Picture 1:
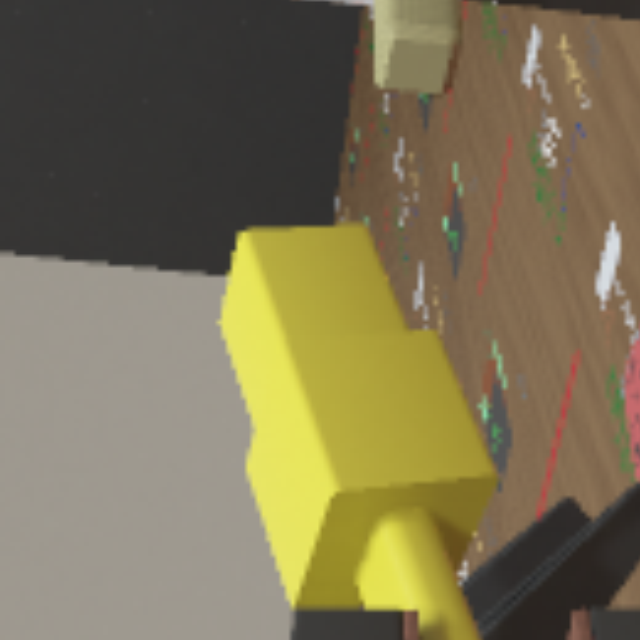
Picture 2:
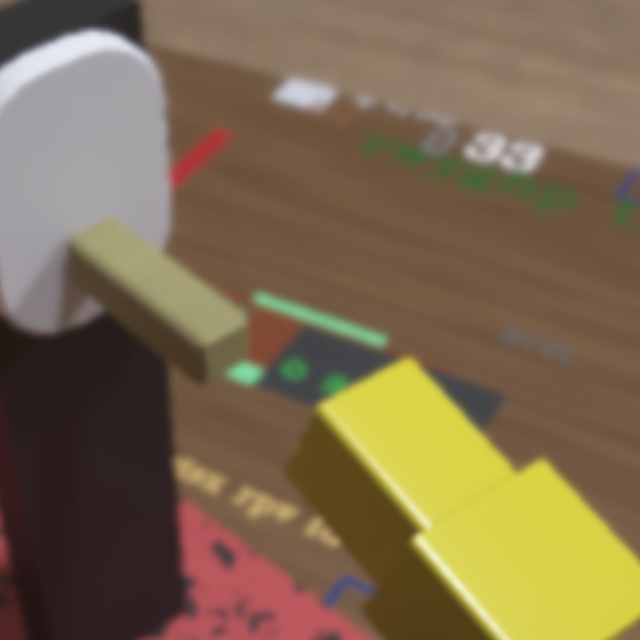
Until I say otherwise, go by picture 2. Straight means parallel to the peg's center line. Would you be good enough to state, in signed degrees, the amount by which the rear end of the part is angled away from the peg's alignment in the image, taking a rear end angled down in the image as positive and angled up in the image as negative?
+11°
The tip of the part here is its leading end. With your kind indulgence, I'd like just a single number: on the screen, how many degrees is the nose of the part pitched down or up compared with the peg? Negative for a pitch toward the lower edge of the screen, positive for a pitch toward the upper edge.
+11°
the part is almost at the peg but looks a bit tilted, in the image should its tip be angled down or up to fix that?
its tip should be angled down.
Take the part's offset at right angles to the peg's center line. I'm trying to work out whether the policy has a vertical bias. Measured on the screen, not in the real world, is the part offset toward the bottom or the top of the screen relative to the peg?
Top
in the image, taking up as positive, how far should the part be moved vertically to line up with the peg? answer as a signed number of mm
-2.6 mm
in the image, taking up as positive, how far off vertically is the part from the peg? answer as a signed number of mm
+2.6 mm
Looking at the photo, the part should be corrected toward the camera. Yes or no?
No
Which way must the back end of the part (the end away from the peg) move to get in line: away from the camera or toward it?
Toward it
